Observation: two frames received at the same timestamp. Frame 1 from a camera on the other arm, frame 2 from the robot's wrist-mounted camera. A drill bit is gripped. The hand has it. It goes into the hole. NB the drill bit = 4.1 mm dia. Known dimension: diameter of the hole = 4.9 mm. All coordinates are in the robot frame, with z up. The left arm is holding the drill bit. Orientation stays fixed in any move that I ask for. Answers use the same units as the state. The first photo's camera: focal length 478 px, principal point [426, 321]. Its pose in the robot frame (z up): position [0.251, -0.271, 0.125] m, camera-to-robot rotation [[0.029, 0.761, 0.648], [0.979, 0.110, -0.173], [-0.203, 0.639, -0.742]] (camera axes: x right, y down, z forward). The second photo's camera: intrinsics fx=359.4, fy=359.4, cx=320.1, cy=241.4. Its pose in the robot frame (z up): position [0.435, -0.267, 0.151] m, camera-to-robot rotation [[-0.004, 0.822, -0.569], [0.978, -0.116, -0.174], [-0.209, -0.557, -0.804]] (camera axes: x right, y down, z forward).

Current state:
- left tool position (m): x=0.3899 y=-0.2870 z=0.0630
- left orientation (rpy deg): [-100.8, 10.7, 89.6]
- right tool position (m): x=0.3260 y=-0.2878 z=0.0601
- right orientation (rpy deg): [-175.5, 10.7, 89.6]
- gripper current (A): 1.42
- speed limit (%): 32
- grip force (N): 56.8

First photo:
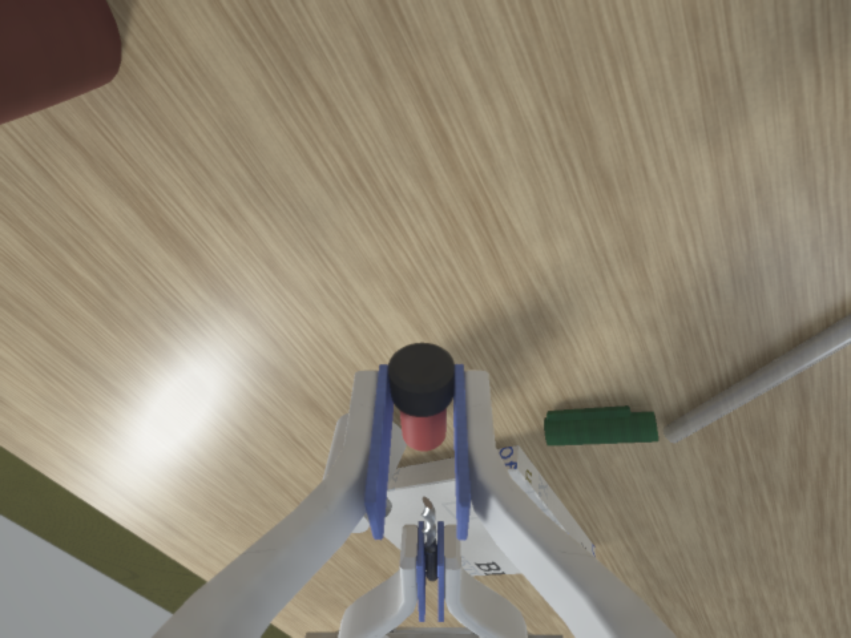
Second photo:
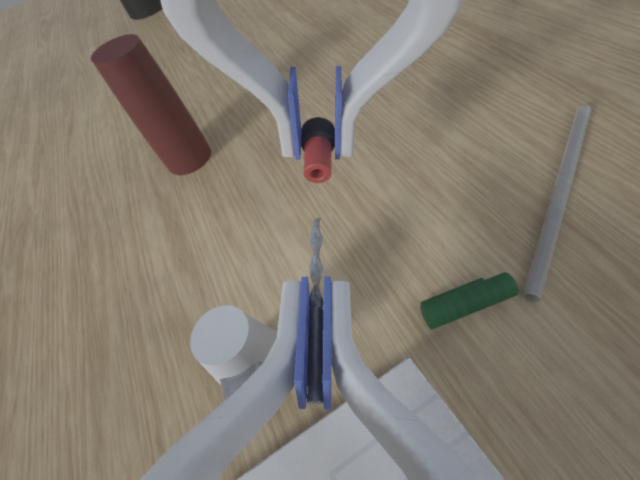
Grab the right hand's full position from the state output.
x=0.3260 y=-0.2878 z=0.0601

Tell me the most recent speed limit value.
32%

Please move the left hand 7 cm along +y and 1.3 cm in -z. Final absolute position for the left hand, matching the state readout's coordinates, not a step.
x=0.3899 y=-0.2170 z=0.0500
